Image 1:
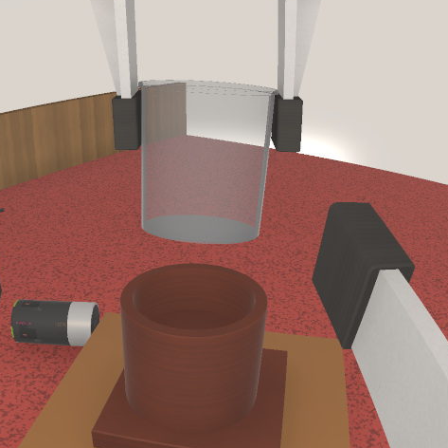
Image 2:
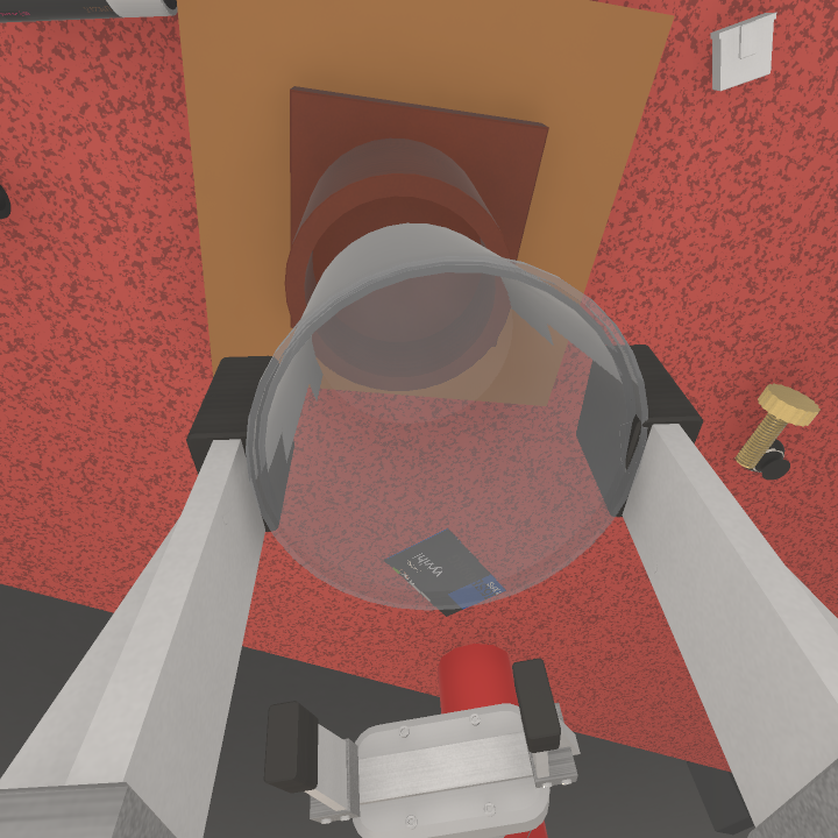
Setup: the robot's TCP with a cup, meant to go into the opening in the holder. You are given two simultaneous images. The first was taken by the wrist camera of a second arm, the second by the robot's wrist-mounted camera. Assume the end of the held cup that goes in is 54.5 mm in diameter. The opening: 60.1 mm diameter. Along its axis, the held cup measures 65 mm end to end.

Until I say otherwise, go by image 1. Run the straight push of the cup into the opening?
No. Tilt the cup's tail end 3° left and 9° closer to the camera, pivoting on its leading end. Shift the cup 2.3 mm left and 4.0 mm closer to the camera. Then slide it straight in.
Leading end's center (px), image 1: (200, 228)
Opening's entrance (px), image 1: (194, 295)
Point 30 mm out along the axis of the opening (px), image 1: (195, 238)
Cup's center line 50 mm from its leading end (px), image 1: (206, 120)
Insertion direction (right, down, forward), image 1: [0.03, 0.90, 0.44]
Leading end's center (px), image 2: (413, 332)
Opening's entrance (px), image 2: (401, 296)
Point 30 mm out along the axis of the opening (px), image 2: (404, 340)
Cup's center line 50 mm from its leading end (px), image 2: (439, 417)
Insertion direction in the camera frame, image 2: [-0.06, -0.59, 0.81]
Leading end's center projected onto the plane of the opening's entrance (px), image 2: (407, 283)
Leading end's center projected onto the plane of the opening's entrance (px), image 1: (198, 291)
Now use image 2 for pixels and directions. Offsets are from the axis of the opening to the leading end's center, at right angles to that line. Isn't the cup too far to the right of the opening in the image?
Yes
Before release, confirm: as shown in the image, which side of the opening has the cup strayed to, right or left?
Right
